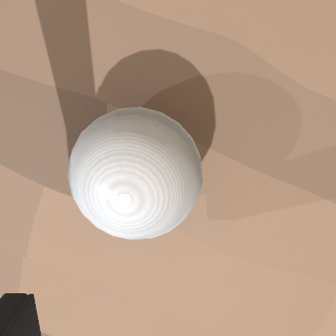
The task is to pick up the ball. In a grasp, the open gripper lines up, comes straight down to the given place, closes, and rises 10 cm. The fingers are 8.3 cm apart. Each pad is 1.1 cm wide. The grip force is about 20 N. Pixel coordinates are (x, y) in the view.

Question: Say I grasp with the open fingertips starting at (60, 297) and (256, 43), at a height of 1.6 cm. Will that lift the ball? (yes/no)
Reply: yes
